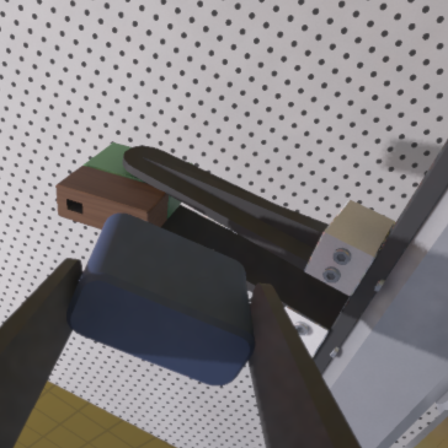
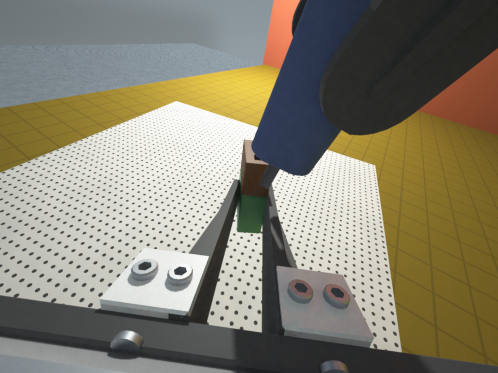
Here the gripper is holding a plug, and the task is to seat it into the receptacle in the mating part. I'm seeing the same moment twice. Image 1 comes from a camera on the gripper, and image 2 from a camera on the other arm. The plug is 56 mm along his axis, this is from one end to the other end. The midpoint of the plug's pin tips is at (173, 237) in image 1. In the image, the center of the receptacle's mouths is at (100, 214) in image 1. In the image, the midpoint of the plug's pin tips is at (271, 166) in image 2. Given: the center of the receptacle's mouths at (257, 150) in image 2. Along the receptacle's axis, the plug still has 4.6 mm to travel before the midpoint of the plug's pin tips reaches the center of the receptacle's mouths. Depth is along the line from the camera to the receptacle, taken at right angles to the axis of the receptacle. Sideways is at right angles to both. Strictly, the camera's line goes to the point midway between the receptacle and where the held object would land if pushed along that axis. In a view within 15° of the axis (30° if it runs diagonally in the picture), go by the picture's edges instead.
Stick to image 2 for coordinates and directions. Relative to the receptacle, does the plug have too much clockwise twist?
Yes.
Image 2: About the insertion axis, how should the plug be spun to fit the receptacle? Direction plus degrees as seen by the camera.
CCW 17.2°
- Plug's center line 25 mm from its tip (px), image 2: (299, 114)
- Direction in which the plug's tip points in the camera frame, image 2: [-0.29, 0.63, 0.72]
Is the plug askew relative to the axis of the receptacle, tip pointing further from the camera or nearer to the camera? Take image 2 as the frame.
Further
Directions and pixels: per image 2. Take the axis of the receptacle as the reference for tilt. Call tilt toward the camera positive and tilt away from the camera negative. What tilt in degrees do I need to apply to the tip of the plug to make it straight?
+17.5°
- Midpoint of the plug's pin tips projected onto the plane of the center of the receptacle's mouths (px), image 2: (269, 175)
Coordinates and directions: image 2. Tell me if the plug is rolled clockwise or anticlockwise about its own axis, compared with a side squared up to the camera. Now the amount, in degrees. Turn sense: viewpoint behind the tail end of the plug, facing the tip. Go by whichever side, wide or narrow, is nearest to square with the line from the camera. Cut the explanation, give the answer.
Anticlockwise, 3.9°
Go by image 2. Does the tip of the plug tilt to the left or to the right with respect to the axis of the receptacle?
Left
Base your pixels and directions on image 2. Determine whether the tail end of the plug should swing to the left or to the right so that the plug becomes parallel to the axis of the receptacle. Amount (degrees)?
Left, 12.4°
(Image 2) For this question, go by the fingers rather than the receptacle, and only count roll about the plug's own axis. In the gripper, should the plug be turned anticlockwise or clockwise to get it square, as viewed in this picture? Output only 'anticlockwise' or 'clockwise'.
anticlockwise
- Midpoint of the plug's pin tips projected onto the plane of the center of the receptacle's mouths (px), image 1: (178, 231)
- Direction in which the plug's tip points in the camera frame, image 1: [0.07, -0.49, 0.87]
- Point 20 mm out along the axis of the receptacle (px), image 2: (262, 113)
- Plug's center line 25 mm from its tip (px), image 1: (168, 273)
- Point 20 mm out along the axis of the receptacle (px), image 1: (70, 241)
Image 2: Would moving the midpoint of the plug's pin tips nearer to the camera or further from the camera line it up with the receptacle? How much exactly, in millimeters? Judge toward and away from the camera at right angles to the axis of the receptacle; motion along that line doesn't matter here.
Further, 30.2 mm
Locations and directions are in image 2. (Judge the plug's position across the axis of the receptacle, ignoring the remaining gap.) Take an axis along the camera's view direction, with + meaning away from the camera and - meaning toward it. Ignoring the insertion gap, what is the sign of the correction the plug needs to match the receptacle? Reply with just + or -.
+
